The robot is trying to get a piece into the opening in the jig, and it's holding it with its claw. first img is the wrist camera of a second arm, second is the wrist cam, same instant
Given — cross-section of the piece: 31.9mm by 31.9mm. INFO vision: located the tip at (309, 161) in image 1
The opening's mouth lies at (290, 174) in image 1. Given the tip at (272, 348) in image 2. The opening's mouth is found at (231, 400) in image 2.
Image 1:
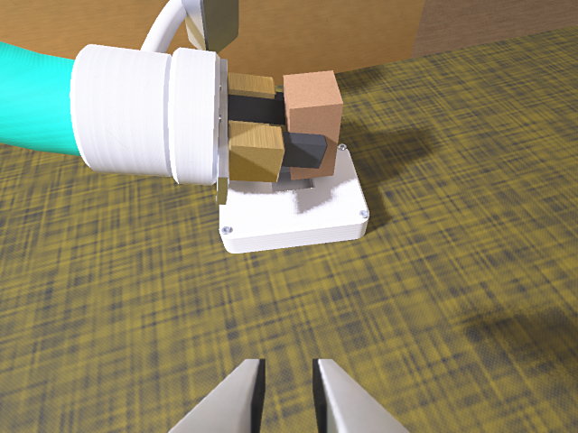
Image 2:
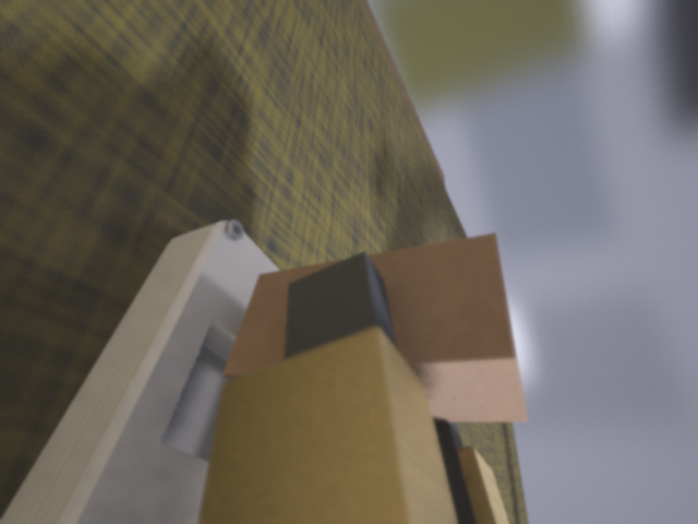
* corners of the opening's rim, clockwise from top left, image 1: (269, 162), (307, 158), (314, 186), (272, 191)
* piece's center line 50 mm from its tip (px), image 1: (311, 110)
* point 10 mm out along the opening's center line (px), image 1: (290, 165)
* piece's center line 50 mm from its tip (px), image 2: (440, 333)
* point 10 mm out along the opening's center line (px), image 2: (259, 398)
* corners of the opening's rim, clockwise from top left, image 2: (213, 323), (278, 372), (249, 477), (163, 441)
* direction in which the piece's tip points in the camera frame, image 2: [-0.92, 0.16, 0.37]
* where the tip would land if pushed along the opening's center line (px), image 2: (246, 352)
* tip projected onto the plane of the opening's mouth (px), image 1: (309, 171)
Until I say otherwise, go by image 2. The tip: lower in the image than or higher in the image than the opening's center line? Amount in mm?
higher, 13.4 mm
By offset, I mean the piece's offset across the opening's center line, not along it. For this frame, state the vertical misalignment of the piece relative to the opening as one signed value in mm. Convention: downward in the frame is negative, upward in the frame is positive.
+13.4 mm
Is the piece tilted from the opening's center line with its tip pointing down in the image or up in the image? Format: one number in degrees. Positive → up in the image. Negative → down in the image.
2
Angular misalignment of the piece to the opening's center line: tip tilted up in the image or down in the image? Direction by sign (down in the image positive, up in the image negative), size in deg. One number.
-2
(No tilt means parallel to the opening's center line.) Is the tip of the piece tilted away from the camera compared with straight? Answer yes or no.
no
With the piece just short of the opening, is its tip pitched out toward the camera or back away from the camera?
Out toward the camera
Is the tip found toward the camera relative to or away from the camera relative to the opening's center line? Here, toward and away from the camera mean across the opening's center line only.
away
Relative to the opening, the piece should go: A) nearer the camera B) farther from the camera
A
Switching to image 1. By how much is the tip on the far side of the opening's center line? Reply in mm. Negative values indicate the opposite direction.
2.5
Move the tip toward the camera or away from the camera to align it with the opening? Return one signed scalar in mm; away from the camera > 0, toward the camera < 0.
-2.5
